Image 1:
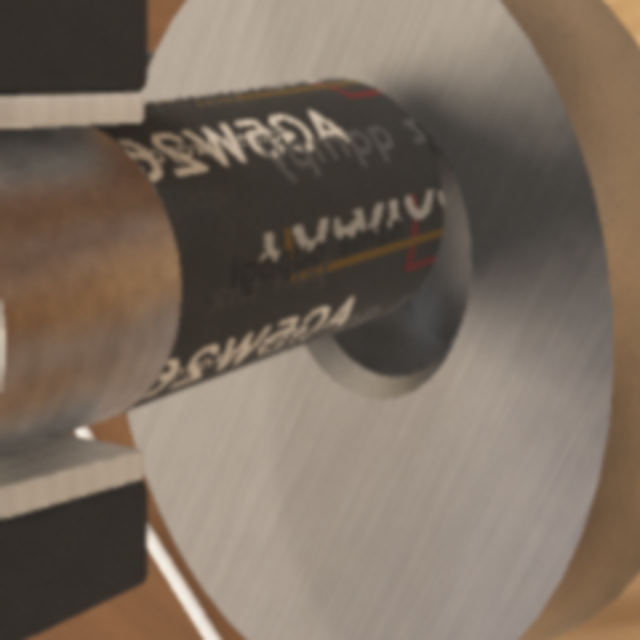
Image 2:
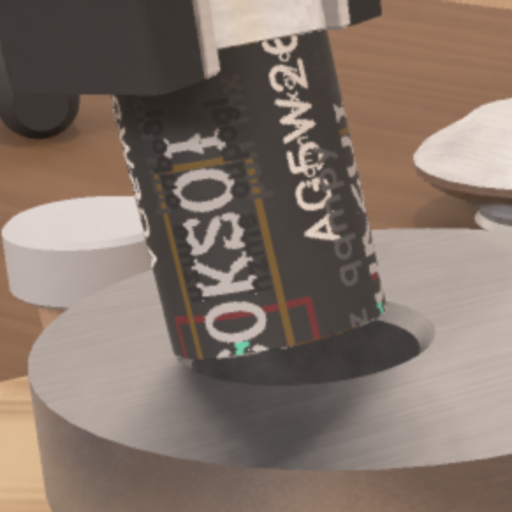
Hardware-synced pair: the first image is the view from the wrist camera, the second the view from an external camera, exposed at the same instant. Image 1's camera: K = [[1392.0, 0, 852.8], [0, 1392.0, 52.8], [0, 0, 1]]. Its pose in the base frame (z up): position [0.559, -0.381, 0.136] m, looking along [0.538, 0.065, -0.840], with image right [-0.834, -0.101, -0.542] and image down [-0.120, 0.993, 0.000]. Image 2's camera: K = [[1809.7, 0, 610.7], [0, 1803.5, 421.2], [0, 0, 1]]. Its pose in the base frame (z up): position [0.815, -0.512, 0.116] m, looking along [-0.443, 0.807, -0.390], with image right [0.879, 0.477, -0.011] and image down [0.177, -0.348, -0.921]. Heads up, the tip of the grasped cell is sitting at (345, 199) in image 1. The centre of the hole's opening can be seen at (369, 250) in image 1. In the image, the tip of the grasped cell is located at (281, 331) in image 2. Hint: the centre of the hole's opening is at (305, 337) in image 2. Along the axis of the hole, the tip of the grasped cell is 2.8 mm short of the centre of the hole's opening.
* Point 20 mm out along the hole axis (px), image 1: (195, 275)
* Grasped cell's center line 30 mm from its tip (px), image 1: (105, 259)
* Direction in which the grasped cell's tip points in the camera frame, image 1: [0.35, -0.08, 0.93]
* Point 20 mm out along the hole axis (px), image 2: (292, 181)
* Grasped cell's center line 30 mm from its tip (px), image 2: (224, 84)
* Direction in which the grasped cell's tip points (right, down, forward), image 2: [0.18, 0.95, 0.24]
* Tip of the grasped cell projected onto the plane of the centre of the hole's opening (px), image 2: (283, 353)
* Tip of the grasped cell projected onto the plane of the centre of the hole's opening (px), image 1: (367, 196)

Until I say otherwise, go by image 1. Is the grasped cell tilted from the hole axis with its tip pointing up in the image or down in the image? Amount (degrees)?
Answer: Up, 6°

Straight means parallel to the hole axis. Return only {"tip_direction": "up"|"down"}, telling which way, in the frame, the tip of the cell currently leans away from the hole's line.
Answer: {"tip_direction": "up"}

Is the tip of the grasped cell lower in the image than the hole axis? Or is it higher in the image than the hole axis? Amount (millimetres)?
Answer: Higher, 5.8 mm

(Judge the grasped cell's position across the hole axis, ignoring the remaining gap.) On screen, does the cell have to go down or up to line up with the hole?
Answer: Down

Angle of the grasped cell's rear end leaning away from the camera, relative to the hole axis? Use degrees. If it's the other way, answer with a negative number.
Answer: -11
